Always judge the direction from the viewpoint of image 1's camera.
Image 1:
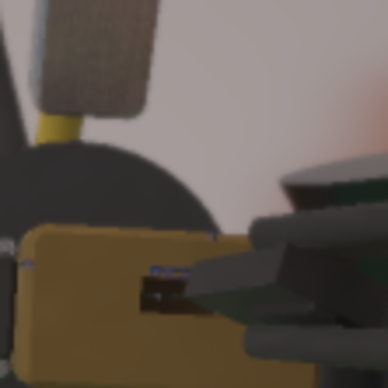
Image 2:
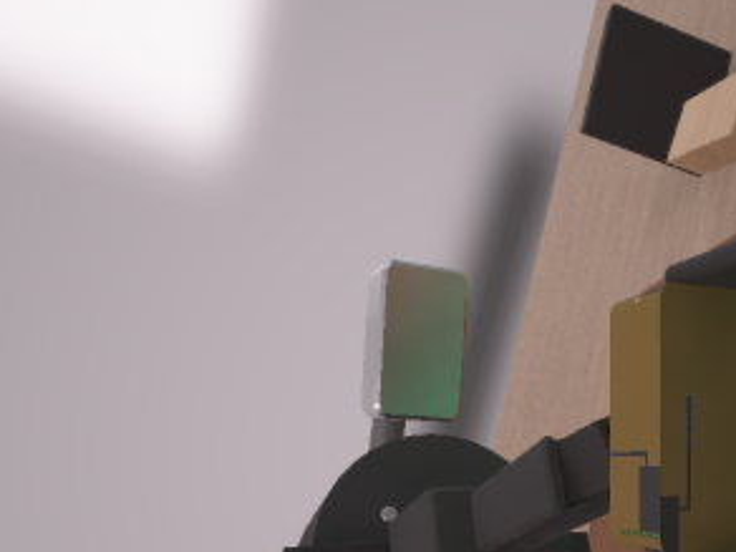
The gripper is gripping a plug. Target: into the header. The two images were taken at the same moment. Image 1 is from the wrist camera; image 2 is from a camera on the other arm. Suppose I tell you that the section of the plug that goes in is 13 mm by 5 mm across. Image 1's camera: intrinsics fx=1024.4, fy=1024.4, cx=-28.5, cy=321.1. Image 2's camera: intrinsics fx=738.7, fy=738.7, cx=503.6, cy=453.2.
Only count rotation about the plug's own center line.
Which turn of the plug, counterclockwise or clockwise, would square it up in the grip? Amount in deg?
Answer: counterclockwise, 20°
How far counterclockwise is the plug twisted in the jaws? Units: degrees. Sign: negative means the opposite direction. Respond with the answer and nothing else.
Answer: -20
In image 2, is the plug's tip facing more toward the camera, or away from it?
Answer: toward
